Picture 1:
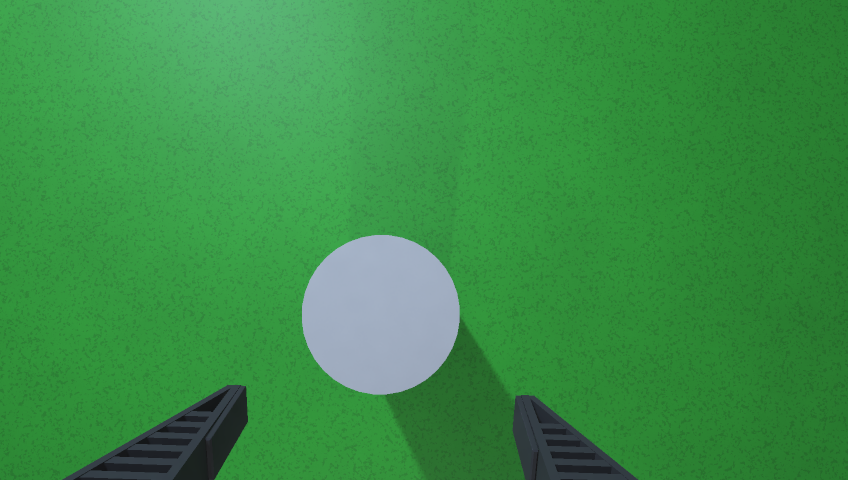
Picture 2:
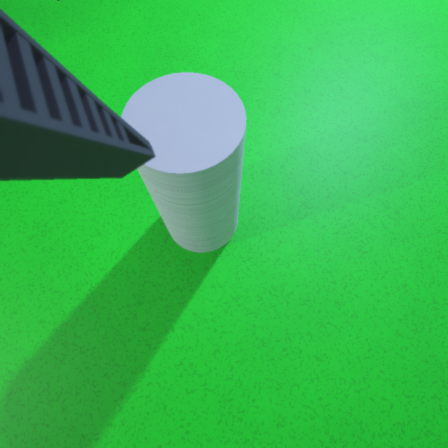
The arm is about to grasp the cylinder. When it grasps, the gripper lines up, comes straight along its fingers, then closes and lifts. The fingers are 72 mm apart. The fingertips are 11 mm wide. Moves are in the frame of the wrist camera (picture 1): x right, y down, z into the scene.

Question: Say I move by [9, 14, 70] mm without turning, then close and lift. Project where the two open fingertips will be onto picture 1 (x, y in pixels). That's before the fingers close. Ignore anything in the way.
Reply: [327, 385] and [505, 391]

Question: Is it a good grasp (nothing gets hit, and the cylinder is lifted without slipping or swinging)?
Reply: No
